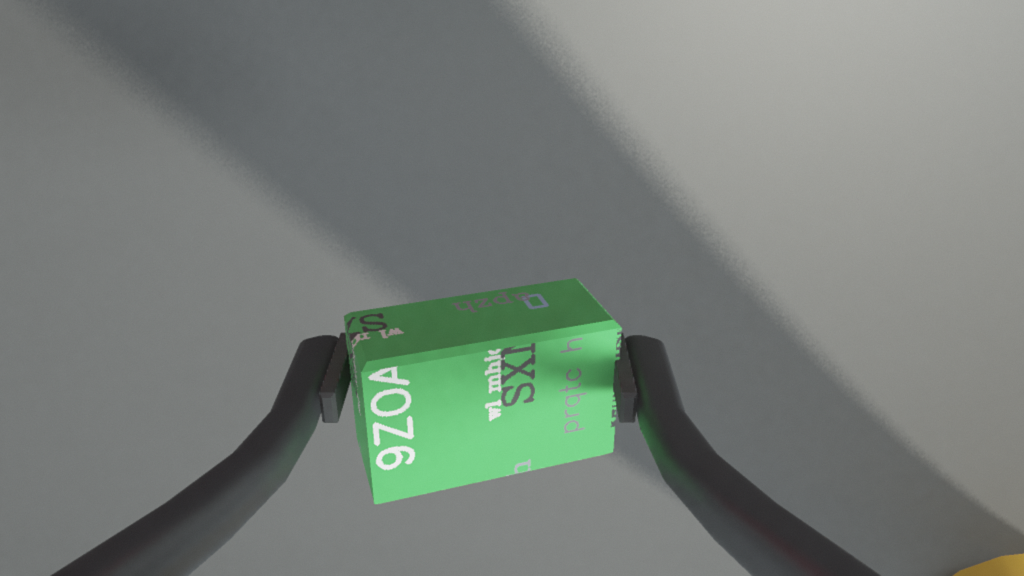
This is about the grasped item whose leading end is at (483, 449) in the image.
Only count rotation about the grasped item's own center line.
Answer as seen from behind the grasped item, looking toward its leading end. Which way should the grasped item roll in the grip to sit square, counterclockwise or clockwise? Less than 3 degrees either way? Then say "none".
Clockwise
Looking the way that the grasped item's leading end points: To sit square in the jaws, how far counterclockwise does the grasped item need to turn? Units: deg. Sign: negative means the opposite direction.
-18.4
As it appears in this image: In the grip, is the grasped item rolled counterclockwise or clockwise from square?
Counterclockwise
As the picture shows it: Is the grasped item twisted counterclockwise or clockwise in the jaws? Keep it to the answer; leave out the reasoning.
Counterclockwise
